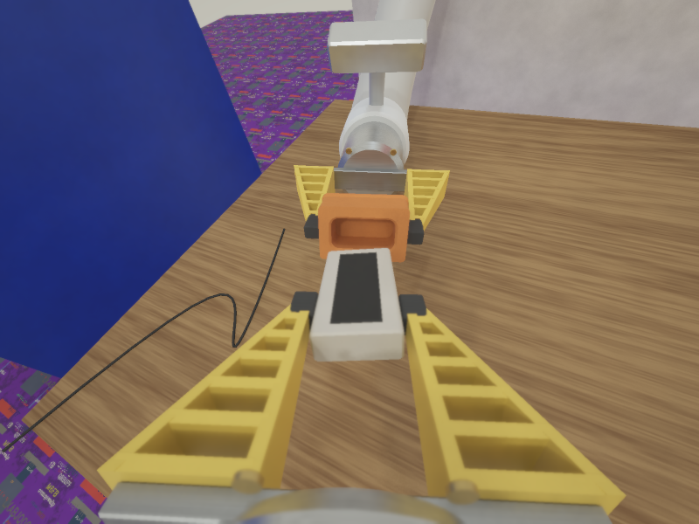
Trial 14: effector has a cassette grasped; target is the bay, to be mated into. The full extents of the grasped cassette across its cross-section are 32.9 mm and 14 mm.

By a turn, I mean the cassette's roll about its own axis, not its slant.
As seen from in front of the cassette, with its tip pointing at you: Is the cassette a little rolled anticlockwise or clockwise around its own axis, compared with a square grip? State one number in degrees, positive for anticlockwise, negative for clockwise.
-5
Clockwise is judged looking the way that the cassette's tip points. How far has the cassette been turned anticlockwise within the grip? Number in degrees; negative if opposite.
5
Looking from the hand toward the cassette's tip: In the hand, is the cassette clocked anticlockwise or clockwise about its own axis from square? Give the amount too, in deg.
anticlockwise, 5°
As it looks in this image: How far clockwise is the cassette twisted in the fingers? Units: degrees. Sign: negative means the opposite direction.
-5
